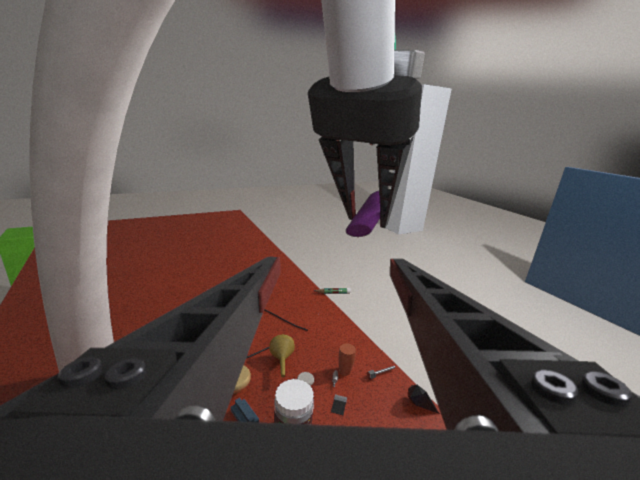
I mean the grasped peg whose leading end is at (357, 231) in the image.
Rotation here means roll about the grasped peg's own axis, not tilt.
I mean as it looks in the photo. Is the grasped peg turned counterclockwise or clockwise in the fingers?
counterclockwise
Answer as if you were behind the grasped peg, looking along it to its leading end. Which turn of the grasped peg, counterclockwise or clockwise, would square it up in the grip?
counterclockwise
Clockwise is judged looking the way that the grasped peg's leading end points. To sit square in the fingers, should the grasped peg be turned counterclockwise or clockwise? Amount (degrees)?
counterclockwise, 30 deg
